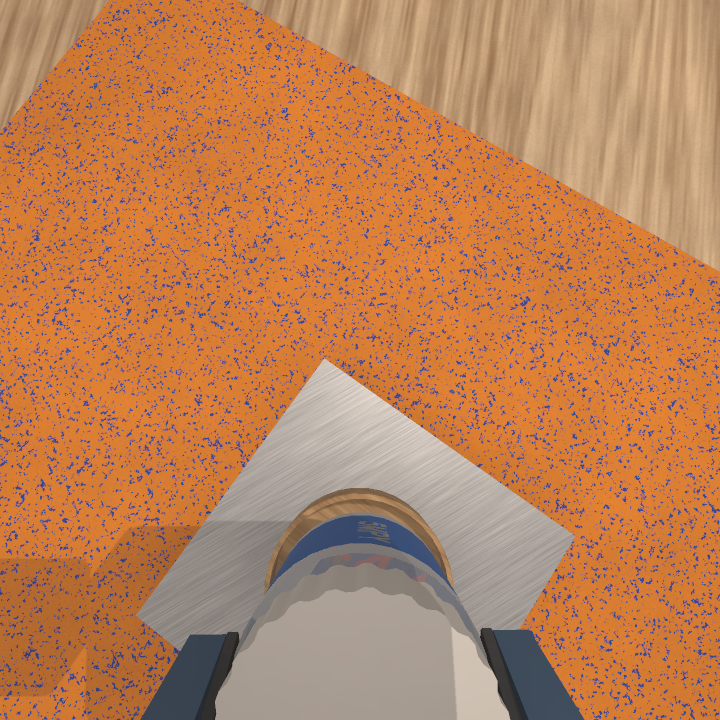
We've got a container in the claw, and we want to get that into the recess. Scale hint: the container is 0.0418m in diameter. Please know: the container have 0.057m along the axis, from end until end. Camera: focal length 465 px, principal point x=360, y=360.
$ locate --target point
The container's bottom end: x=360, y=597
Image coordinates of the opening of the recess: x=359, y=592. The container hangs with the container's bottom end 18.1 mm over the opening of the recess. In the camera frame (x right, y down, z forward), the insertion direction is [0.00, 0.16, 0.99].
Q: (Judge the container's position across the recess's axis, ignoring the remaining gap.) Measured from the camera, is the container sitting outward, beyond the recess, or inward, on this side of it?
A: Inward
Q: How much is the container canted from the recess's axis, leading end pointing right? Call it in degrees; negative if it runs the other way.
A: 0
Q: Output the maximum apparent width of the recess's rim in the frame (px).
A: 192
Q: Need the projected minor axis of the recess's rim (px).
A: 179
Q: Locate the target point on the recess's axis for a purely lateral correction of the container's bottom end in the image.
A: x=359, y=616
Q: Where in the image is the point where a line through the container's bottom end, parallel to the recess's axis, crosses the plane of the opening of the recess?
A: x=360, y=576
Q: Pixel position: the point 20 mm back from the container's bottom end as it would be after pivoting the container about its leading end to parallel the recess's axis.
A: x=361, y=631
